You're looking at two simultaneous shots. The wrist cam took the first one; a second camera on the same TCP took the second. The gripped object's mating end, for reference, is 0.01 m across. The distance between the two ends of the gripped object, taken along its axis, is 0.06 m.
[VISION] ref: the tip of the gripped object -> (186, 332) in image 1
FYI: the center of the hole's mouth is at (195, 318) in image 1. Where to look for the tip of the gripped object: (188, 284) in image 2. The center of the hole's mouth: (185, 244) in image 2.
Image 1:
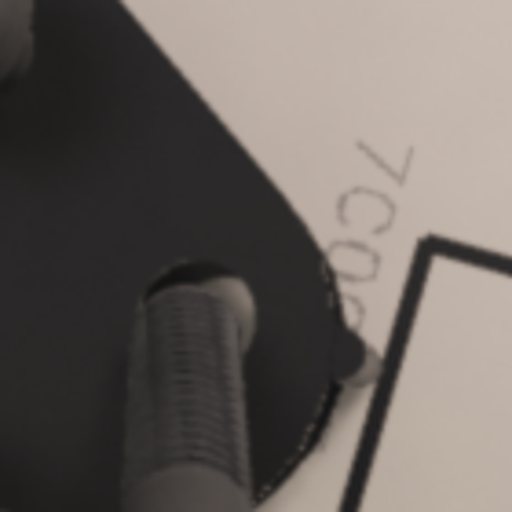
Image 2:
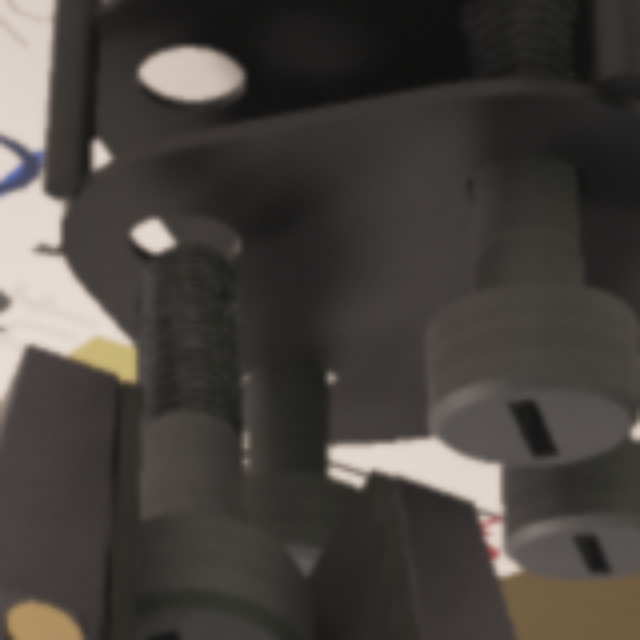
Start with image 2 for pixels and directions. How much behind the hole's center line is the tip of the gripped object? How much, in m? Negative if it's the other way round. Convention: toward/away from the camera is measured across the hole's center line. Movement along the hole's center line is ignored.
-0.001

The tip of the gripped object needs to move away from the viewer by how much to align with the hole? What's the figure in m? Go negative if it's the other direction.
0.001

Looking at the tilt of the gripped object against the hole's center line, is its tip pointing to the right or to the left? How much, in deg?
Left, 1.0°

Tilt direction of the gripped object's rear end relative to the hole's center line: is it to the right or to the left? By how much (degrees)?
Right, 1.0°

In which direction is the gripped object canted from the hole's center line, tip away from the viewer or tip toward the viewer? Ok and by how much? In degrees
Away, 32.0°

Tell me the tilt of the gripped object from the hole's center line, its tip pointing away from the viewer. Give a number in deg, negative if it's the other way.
32.0

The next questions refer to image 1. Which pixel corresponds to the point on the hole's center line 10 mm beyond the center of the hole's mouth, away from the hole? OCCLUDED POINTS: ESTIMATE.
(177, 311)

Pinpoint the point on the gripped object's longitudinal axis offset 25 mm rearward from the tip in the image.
(186, 486)

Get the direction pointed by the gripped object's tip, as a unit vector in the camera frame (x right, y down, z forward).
[0.00, -0.38, 0.92]

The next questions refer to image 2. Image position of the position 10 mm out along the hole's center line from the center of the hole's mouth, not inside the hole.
(182, 332)

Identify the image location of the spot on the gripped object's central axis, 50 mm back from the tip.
(188, 609)

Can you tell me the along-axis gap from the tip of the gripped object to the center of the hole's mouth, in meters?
0.005 m

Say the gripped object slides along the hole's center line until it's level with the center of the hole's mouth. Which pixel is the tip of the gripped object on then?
(189, 236)

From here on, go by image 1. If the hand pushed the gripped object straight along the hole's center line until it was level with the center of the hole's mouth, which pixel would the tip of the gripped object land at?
(195, 335)

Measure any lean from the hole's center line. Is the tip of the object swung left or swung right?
It's swung left.

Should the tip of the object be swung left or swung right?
It should be swung right.
